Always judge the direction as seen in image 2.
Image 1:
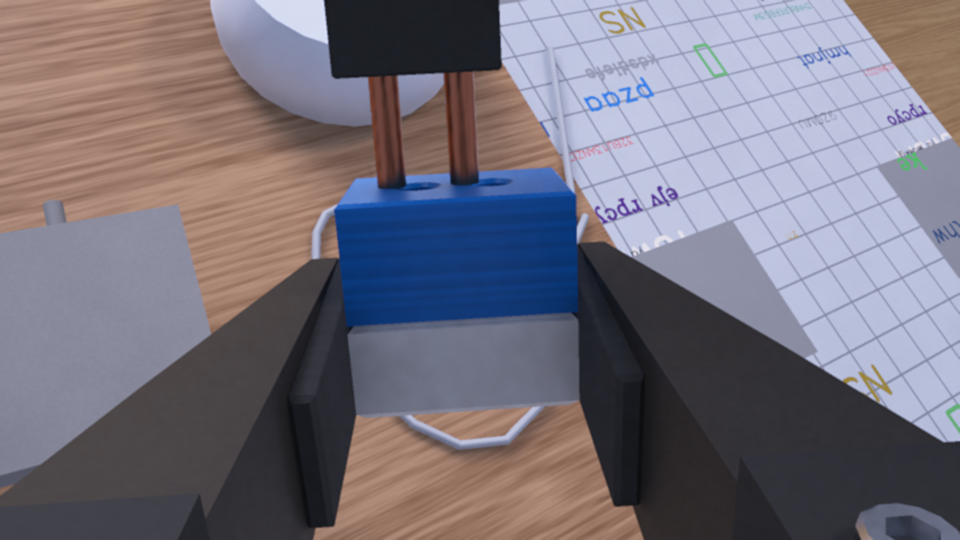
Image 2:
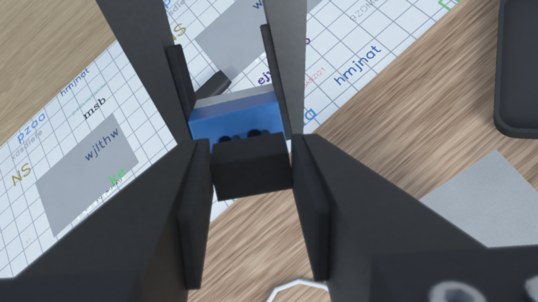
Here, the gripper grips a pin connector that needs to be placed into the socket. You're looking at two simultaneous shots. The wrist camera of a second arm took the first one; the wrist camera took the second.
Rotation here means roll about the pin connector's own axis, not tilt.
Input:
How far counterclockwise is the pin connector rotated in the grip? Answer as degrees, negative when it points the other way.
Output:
8
